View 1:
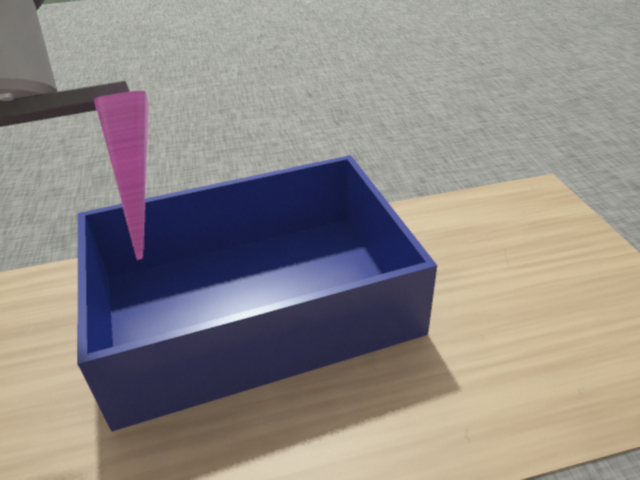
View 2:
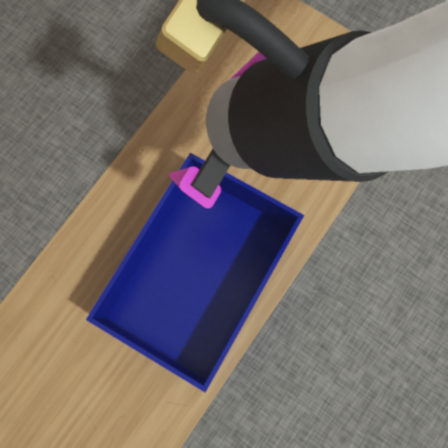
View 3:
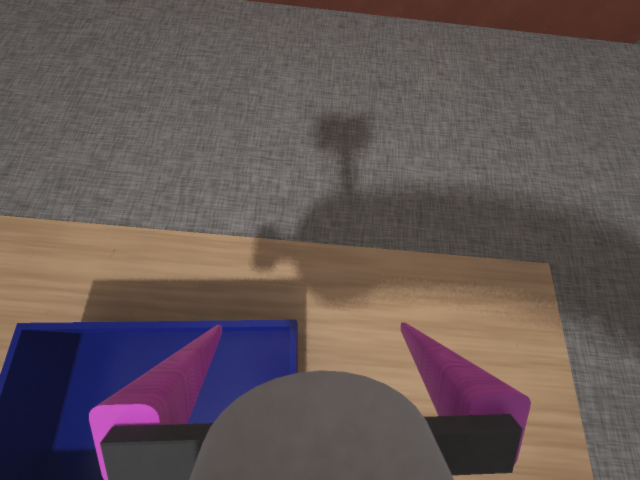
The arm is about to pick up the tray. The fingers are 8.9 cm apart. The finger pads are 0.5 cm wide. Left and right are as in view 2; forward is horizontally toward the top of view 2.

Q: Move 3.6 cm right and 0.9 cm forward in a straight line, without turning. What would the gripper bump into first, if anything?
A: Nothing
